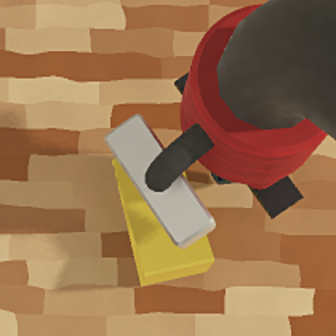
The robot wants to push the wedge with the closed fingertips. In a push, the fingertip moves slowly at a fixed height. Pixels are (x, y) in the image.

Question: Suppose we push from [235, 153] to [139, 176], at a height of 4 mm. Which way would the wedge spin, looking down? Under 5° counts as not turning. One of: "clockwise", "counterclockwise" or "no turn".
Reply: counterclockwise

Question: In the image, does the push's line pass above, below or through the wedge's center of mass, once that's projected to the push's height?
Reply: Above it

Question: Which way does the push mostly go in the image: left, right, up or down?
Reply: left
